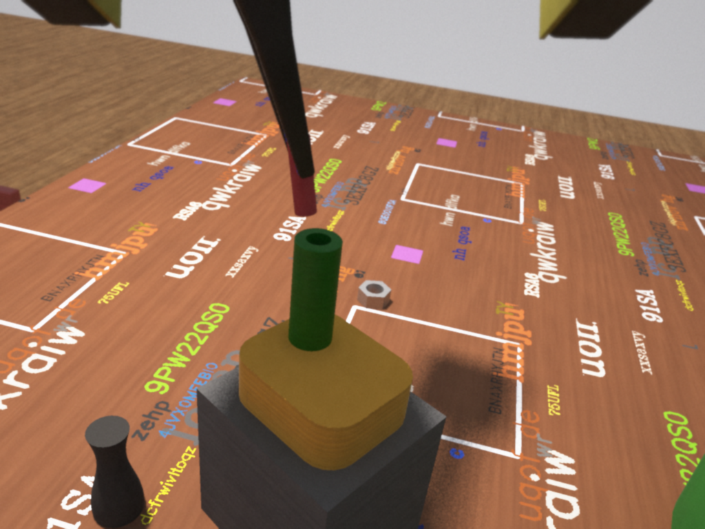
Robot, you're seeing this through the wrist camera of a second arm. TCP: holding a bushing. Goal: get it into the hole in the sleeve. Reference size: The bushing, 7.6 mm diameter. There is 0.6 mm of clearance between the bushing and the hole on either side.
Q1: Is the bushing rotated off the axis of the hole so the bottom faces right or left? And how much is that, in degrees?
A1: 9° right
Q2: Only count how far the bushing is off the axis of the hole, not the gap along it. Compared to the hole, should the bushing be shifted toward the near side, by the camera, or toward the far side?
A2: Toward the near side, 3.0 mm.
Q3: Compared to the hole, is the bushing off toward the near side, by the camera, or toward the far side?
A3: Toward the far side, 3.0 mm.
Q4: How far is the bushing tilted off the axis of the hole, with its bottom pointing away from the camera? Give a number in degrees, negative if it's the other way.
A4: -3
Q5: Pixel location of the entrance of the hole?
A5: (318, 239)
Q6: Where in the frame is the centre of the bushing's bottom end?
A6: (305, 212)
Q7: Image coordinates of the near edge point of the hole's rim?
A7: (318, 245)
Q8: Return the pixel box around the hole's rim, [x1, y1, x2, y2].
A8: [305, 232, 331, 245]
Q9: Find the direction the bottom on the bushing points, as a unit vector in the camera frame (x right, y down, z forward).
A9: [0.05, 0.88, 0.48]
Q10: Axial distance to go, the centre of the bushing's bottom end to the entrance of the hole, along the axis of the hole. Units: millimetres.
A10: 8.2 mm
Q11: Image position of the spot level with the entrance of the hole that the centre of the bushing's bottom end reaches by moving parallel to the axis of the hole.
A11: (304, 233)
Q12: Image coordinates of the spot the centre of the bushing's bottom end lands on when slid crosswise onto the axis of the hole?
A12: (320, 217)
